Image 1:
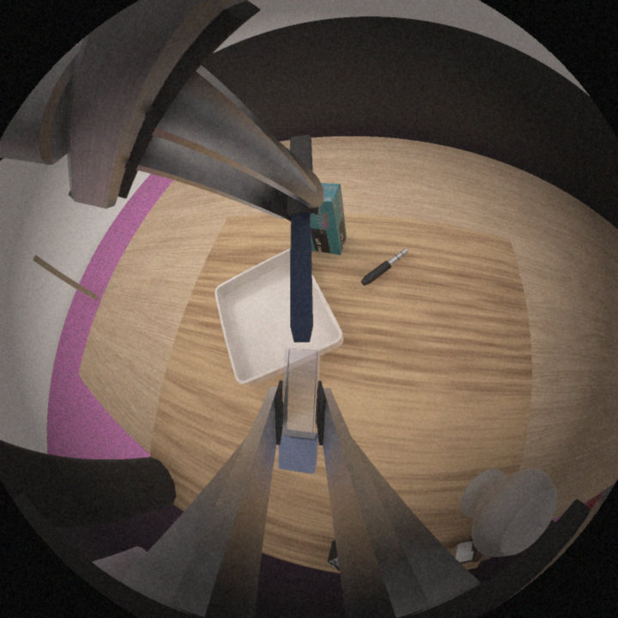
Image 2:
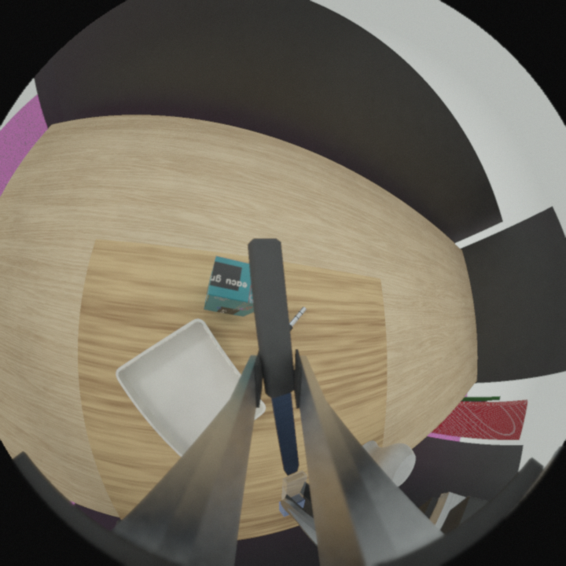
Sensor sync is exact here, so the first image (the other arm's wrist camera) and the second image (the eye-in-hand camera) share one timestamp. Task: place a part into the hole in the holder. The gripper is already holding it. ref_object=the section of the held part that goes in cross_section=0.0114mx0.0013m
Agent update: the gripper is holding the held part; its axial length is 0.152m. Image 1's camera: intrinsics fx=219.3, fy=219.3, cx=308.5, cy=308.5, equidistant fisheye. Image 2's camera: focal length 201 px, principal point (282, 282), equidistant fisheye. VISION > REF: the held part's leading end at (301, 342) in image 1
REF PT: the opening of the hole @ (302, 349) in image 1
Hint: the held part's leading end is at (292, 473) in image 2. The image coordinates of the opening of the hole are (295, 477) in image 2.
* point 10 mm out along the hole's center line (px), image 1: (303, 328)
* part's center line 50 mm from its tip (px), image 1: (300, 247)
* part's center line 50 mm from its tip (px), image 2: (285, 425)
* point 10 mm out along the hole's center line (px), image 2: (295, 470)
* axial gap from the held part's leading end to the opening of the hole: 3 mm
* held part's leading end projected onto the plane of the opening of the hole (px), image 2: (292, 475)
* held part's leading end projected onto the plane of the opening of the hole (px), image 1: (301, 348)
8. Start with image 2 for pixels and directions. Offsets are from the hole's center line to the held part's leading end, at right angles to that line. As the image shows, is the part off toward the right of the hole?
No
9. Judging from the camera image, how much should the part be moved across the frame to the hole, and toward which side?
2 mm toward the right
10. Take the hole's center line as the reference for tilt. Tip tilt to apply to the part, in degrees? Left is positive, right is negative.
+7°
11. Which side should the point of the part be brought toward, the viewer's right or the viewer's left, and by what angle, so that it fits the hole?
The viewer's left, 7°
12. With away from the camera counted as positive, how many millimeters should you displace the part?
-1 mm
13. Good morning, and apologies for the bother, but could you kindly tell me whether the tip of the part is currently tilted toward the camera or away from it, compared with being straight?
Toward
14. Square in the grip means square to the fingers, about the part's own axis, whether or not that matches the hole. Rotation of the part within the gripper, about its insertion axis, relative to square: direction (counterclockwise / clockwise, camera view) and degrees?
counterclockwise, 26°
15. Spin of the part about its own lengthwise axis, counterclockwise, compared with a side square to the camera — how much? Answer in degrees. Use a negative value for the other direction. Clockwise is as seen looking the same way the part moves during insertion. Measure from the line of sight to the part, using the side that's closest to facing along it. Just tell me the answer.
23
